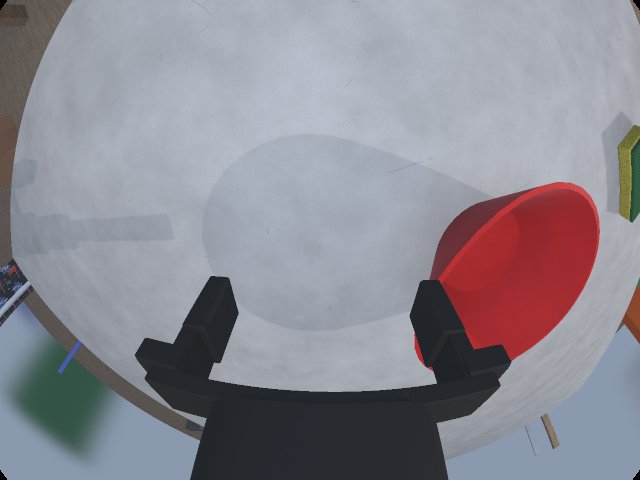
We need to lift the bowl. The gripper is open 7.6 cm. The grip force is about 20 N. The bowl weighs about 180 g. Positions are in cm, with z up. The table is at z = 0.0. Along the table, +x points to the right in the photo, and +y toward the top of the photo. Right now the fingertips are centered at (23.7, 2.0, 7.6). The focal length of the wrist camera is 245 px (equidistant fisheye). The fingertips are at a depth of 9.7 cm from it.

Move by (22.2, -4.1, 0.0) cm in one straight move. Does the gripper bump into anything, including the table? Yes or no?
No
